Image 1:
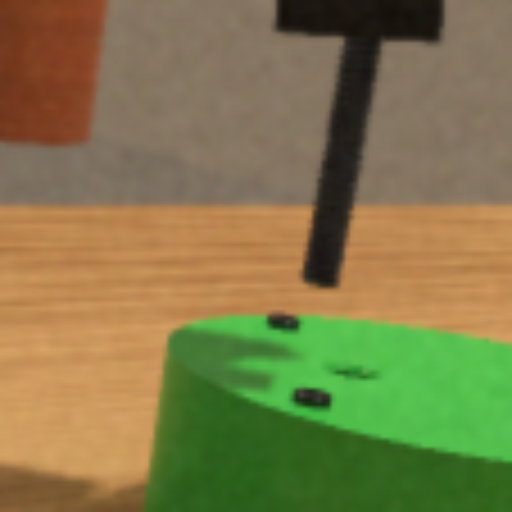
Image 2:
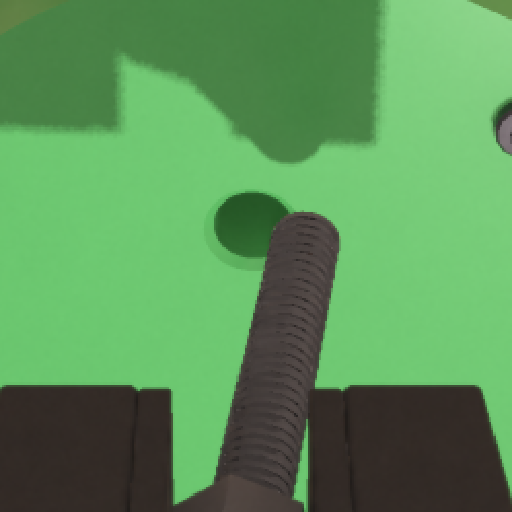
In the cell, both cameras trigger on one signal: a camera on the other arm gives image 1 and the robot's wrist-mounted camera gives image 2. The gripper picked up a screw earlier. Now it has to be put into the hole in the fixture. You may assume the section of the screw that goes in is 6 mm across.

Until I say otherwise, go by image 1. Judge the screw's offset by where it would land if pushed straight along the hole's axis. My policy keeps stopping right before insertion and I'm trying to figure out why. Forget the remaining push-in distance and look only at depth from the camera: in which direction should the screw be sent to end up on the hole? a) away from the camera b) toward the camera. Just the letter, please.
b

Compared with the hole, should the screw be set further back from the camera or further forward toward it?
Further forward

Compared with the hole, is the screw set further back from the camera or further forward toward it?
Further back

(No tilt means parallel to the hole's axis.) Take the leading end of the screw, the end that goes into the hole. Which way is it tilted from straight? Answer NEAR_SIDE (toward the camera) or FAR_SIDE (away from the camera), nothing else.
FAR_SIDE

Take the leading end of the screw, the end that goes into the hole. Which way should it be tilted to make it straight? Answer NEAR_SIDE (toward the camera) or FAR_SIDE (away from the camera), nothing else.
NEAR_SIDE

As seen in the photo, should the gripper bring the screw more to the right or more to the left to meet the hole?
It should bring it more to the right.

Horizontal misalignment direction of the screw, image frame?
left

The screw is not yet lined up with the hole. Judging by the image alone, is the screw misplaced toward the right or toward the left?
Toward the left
